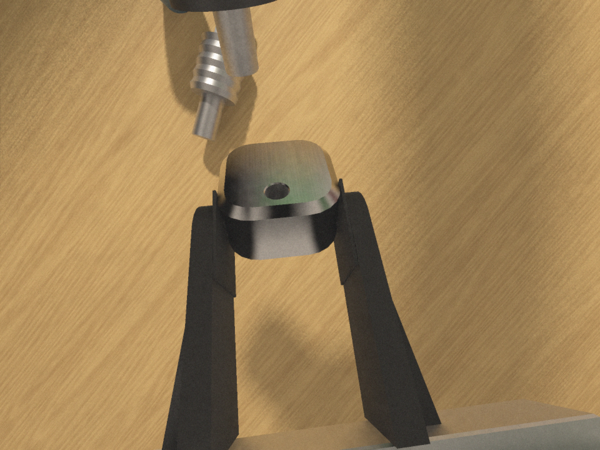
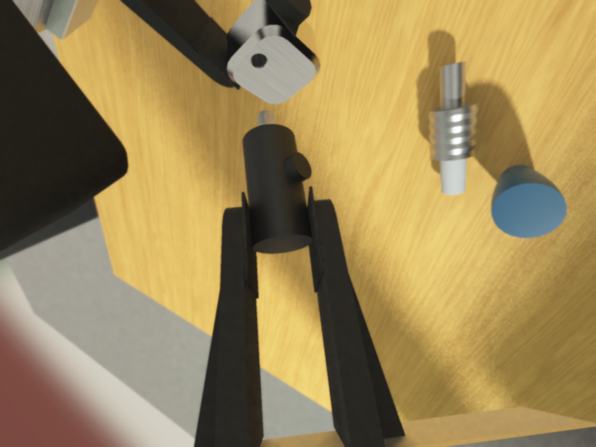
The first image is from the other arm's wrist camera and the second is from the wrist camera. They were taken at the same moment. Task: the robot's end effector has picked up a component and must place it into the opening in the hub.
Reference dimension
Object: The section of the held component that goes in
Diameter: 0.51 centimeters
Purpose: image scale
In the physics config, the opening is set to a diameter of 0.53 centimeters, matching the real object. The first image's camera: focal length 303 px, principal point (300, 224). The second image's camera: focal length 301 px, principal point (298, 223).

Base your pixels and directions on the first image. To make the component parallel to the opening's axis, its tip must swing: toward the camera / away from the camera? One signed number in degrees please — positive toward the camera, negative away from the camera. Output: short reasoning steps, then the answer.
If it were straight, the component would be seen about 70° from end-on
It's seen about 72° from end-on
Its tail end leans 72 - 70 = 2° away from the camera, so its tip points toward the camera
=> -2

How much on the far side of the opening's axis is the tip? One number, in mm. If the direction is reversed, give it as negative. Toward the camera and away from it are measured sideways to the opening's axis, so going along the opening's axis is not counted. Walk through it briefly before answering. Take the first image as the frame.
The first image: tip at (242, 71), opening at (276, 190)
The second image: tip at (265, 116), opening at (259, 61)
Let g be the gap along the axis, d the offset away from the first image's camera, and s the offset to the right in the first image
s ≈ -3.2 mm
In the first image it looks 18.7 mm out along the axis: 0.76 g + 0.65 d + 0.02 s = 18.7
In the second image it looks 0.6 mm across the axis (right is positive): 0.74 d - 0.67 s = 0.6
Solving: g = 26.5 mm, d = -2.1 mm
=> -2.1

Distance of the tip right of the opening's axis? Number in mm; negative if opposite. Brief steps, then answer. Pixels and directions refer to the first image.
Tip at (242, 71), opening at (276, 190)
Gap along the axis ≈ 26.5 mm
Pushed straight in, it lands at (262, 198)
Its miss has a component of 14.7 px left
Scale that way ≈ 4.55 px/mm
Offset = 14.7 / 4.55 = 3.2 mm
=> -3.2
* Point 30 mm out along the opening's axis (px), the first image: (259, 39)
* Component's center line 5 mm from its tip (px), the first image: (235, 33)
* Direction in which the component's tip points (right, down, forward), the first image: [0.06, 0.70, 0.71]
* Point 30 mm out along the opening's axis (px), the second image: (265, 134)
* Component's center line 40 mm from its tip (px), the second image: (283, 244)
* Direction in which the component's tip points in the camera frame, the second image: [-0.15, -0.93, 0.34]
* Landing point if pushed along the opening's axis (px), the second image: (260, 50)

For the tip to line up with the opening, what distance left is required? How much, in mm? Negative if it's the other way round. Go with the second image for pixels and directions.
+0.6

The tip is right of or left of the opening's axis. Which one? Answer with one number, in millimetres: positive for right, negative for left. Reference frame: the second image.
+0.6
